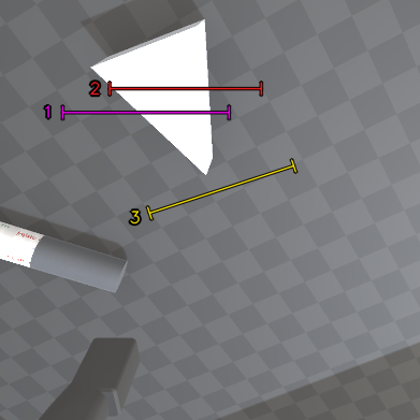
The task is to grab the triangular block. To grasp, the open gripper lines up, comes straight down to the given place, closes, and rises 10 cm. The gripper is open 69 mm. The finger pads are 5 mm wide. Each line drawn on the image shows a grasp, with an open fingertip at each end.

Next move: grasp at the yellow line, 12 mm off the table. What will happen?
The fingers miss it, and close on air.
